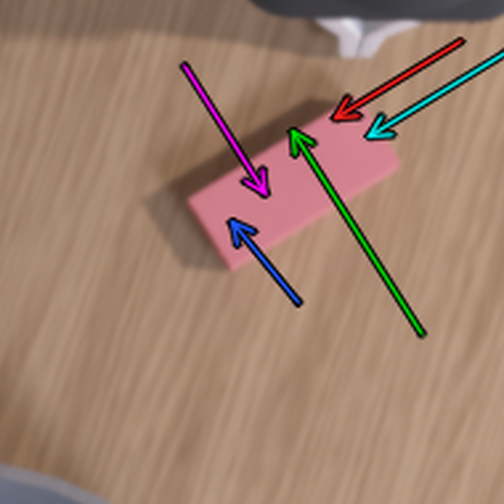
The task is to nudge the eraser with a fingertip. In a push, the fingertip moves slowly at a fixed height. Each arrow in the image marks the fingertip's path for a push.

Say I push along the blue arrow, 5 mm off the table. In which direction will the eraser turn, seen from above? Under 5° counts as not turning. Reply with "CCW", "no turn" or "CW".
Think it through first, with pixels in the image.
The push goes from (298, 302) to (232, 222).
In the image, it goes mostly up.
The center of mass is at (293, 184).
The push's line passes left of the center of mass.
Pushing up, left of the center of mass, turns it clockwise.
Answer: CW
